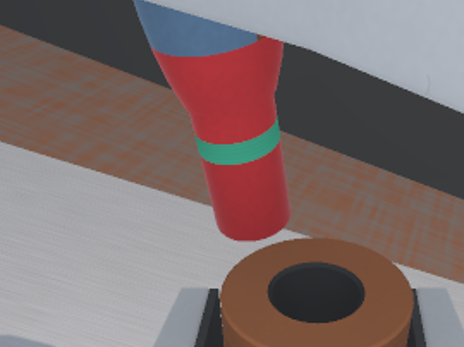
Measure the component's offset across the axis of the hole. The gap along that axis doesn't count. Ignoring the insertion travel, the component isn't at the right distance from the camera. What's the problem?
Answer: It's too far from the camera.
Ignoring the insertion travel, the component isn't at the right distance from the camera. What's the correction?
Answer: Bring it closer to the camera.
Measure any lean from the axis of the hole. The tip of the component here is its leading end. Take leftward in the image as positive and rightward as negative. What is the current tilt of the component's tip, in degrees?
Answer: -8°
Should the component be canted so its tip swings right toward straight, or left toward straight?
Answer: Left
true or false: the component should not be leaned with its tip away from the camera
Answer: true
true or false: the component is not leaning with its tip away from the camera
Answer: false
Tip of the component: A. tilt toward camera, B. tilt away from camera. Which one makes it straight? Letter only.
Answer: A
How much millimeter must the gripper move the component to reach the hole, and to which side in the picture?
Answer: 8 mm to the right
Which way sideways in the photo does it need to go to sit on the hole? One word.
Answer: right
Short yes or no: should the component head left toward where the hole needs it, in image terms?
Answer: No
